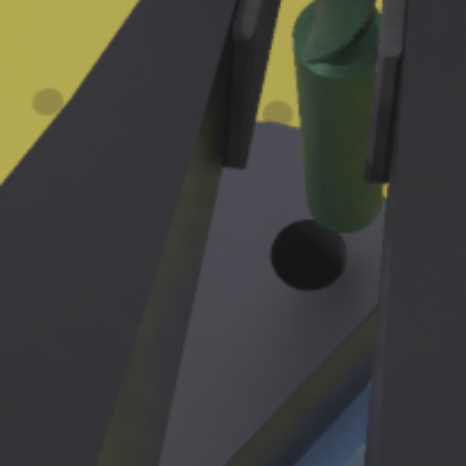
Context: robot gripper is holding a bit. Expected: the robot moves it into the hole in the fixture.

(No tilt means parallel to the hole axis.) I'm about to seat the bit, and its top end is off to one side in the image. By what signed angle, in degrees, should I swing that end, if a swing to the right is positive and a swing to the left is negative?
2°

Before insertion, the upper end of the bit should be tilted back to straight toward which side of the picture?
Right

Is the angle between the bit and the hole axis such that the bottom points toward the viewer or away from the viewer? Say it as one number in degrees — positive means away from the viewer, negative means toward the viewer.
4

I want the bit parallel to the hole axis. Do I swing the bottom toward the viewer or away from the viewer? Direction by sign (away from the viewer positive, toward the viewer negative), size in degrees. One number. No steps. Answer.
-4

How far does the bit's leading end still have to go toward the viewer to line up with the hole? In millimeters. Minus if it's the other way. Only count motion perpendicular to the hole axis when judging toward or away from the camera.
2.4

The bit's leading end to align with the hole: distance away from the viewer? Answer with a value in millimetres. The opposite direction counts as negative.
-2.4

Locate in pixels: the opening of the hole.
(309, 254)

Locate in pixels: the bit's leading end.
(345, 199)

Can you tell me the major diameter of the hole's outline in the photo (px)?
77 px

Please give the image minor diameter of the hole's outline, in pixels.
71 px

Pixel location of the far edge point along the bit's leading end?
(346, 171)

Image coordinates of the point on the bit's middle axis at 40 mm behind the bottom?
(340, 43)

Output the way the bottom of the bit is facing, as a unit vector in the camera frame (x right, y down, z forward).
[-0.03, 0.45, 0.89]

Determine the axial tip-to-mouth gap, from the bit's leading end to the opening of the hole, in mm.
10.4 mm

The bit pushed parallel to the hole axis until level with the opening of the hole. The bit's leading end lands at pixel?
(342, 236)
